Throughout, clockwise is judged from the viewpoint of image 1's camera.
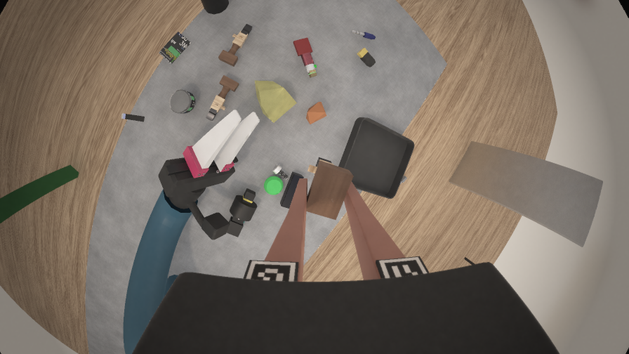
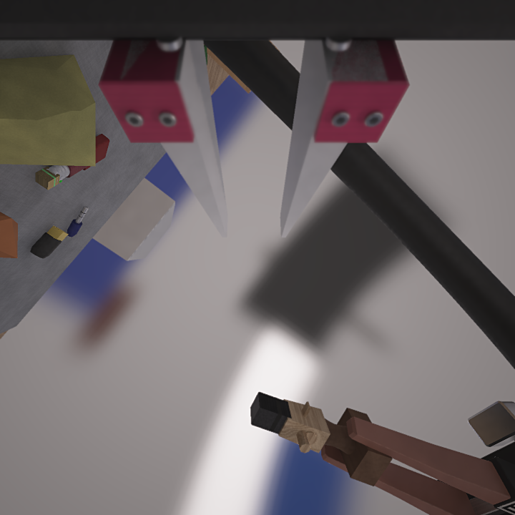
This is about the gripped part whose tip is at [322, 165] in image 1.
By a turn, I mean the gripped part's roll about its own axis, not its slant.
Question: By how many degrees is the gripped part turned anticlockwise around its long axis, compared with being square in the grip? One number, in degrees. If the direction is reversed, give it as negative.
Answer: -18
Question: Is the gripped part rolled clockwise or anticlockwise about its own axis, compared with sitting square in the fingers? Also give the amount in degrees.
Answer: 18 deg clockwise
